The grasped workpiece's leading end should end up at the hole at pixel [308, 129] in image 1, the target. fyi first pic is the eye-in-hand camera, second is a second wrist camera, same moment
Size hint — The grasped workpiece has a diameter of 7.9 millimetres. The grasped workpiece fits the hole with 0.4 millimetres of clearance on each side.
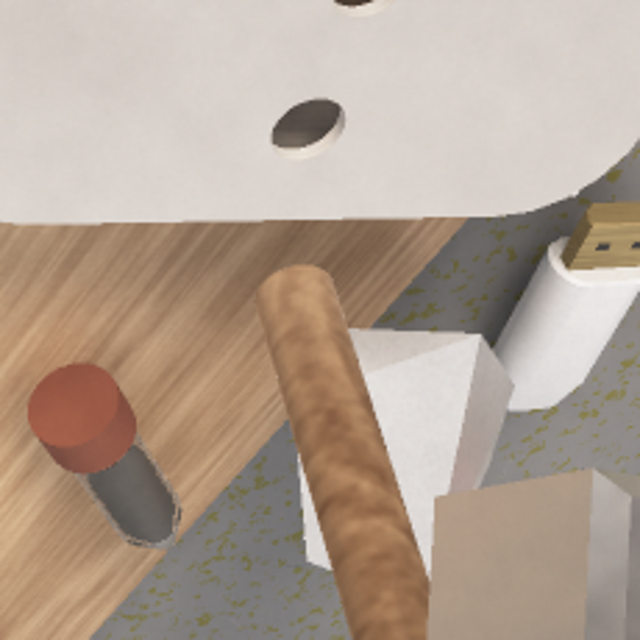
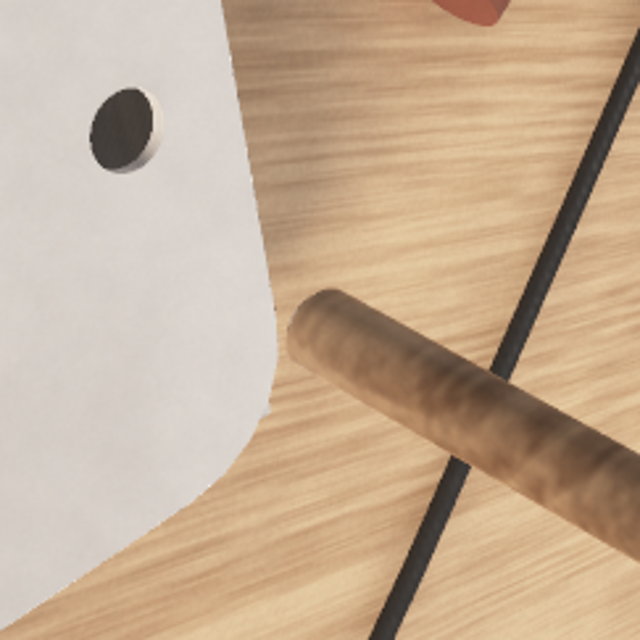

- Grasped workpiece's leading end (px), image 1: (292, 287)
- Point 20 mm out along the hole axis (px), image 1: (375, 265)
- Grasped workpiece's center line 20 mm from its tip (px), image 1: (340, 443)
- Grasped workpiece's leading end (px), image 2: (310, 322)
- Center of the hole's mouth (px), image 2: (128, 130)
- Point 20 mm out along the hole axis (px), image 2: (274, 179)
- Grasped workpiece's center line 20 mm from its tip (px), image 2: (472, 413)
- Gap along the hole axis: 25.0 mm
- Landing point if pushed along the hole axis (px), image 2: (129, 254)
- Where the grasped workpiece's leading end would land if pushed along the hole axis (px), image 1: (210, 109)

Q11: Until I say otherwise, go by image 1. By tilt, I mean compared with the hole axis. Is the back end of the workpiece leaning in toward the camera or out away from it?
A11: toward

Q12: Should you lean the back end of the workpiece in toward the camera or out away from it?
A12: away

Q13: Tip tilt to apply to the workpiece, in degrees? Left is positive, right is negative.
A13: +6°

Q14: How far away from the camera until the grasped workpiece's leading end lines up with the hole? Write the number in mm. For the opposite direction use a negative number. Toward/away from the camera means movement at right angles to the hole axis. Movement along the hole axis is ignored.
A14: 9.7

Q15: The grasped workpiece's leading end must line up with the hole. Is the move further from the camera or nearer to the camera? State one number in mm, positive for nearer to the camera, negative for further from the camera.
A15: -9.7

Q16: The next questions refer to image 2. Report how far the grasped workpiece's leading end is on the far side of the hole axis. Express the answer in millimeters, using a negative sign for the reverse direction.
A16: 6.0

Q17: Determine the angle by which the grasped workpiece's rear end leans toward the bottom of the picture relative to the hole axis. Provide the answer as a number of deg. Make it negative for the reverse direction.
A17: 7

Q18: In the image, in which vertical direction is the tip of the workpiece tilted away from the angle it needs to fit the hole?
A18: Up
